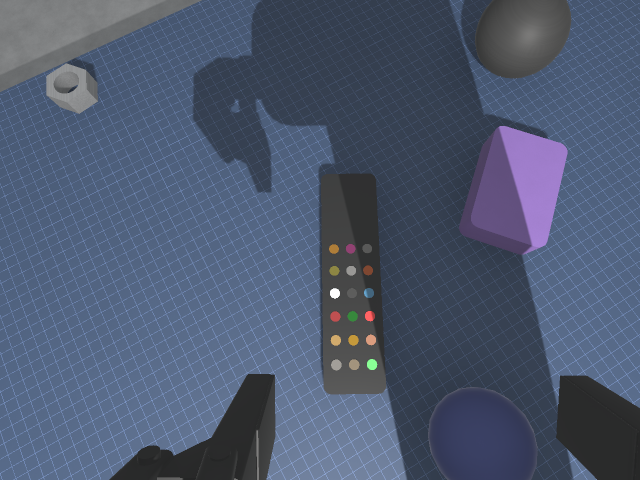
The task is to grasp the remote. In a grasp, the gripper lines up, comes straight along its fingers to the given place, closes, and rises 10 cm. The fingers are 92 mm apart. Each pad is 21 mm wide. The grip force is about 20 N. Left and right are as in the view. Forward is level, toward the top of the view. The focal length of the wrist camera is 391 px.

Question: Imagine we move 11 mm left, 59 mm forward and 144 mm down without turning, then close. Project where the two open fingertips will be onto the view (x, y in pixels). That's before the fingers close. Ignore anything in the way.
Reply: (287, 284) and (414, 284)

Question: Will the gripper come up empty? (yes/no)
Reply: no

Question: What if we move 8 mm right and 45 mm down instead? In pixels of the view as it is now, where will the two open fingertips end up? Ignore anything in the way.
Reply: (306, 388) and (516, 389)

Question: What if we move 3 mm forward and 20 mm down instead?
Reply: (281, 389) and (526, 390)
